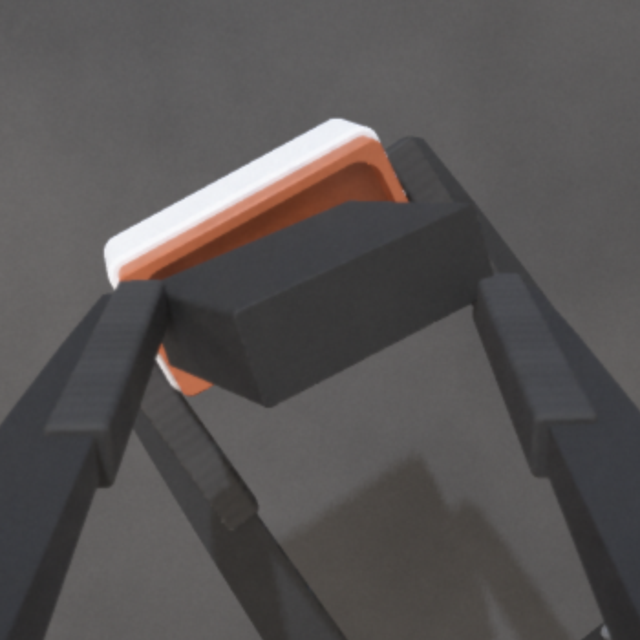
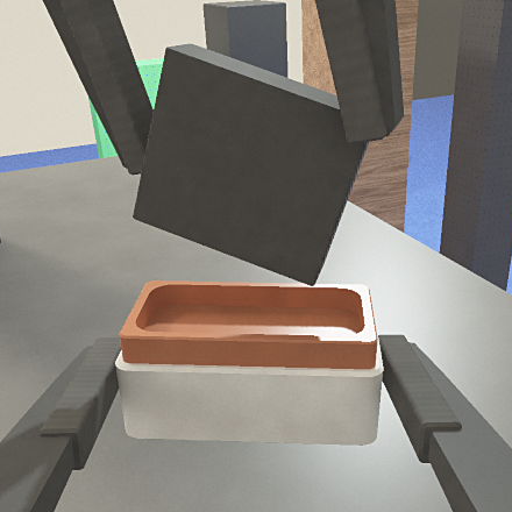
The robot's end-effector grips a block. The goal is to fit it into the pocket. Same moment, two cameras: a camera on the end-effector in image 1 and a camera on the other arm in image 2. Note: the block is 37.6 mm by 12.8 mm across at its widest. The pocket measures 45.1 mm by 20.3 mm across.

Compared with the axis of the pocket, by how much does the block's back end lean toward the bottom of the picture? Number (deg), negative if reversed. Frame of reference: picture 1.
-8
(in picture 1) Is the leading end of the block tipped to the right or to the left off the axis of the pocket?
Left
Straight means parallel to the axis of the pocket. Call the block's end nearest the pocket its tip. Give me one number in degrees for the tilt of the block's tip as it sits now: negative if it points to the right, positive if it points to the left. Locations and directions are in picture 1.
+15°
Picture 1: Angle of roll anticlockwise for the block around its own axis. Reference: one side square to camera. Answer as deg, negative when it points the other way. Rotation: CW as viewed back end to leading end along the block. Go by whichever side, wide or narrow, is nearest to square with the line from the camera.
32
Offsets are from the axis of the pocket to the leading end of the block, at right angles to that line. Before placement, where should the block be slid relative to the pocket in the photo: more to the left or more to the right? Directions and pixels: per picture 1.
It should be slid more to the right.
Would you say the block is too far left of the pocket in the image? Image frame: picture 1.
Yes
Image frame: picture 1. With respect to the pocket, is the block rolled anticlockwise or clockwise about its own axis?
Clockwise
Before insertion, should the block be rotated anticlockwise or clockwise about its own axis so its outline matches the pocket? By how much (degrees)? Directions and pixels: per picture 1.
10 degrees anticlockwise
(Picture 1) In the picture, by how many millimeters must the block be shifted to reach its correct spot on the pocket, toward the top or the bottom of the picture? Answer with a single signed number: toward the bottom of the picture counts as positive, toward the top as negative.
+1.5 mm
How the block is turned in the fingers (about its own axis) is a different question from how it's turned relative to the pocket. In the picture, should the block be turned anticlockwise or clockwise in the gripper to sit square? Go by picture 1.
clockwise
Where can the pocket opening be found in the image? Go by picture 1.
[282, 267]
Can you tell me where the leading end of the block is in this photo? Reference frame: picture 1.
[265, 279]
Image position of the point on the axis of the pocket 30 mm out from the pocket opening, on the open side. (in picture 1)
[328, 316]
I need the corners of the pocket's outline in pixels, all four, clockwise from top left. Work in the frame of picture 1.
[133, 283], [372, 152], [420, 253], [192, 384]
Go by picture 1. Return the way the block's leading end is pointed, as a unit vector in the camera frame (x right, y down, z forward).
[-0.51, -0.03, 0.86]
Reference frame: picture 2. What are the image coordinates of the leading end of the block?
[231, 241]
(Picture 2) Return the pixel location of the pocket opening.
[252, 308]
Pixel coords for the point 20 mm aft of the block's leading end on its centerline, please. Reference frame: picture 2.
[258, 145]
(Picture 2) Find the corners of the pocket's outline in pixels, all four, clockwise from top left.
[153, 284], [360, 288], [366, 336], [130, 331]
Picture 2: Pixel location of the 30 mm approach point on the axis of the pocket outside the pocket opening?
[248, 162]
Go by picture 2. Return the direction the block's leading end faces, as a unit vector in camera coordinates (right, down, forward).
[-0.29, 0.83, 0.48]
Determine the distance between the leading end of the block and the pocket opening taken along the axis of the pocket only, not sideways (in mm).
12.9
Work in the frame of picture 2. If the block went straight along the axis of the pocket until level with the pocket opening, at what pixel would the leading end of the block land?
[233, 299]
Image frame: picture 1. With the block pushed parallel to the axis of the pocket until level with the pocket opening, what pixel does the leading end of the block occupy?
[250, 261]
